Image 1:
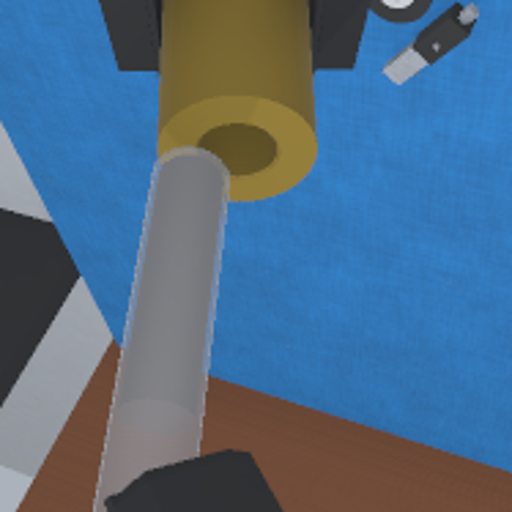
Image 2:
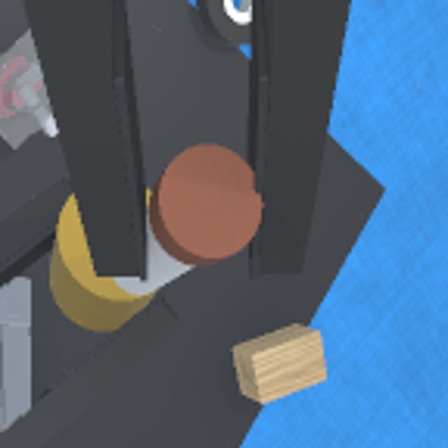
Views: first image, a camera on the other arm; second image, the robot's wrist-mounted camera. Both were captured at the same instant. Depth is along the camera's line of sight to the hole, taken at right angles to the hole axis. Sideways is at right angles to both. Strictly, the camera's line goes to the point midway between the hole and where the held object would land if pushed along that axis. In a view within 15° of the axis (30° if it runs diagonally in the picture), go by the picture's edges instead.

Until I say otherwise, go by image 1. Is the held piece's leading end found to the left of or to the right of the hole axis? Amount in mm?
left, 7 mm
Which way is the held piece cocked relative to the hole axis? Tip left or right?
right
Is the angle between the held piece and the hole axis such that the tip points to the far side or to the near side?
far side
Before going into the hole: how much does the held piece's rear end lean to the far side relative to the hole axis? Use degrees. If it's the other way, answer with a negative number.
-5
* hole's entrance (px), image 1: (237, 153)
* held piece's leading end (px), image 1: (192, 172)
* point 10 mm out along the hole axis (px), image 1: (238, 202)
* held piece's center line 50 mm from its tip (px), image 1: (152, 450)
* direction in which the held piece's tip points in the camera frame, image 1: [0.07, -0.87, 0.49]
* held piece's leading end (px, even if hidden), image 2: (137, 265)
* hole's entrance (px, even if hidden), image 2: (118, 239)
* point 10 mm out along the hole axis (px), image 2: (123, 226)
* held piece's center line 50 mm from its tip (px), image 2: (174, 233)
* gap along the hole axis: 5 mm
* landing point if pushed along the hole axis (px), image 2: (134, 271)
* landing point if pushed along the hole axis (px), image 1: (192, 146)
